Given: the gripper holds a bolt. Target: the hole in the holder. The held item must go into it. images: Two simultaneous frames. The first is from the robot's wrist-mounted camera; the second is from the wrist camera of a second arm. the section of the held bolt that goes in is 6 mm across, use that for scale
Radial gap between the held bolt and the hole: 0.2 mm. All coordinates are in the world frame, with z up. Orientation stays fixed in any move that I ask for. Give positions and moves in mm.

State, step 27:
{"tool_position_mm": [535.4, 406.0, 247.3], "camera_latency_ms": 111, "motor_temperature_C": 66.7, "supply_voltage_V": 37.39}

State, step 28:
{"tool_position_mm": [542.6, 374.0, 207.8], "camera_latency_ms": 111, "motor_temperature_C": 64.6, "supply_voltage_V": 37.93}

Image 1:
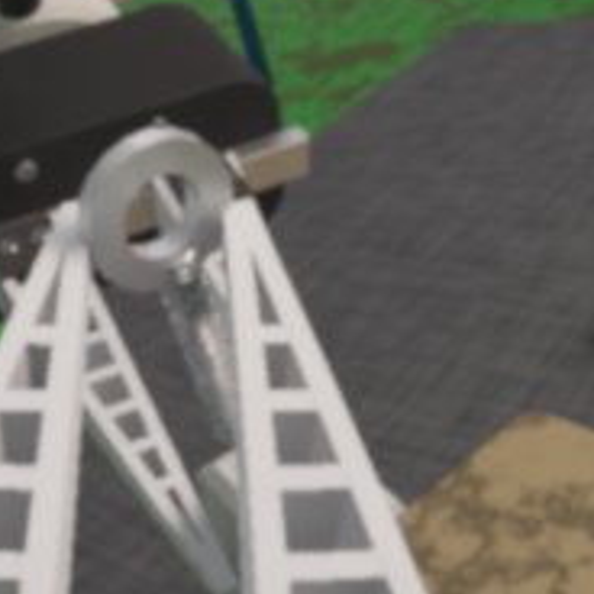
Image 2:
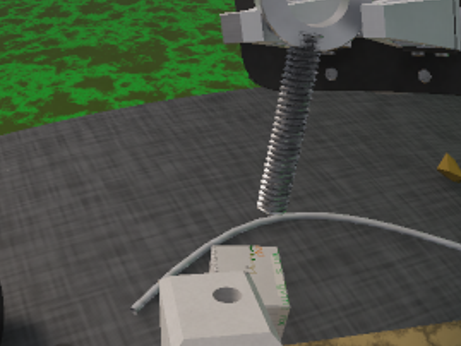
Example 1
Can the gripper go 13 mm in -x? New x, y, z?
[529.6, 374.0, 207.8]
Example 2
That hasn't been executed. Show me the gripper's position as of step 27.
[535.4, 406.0, 247.3]
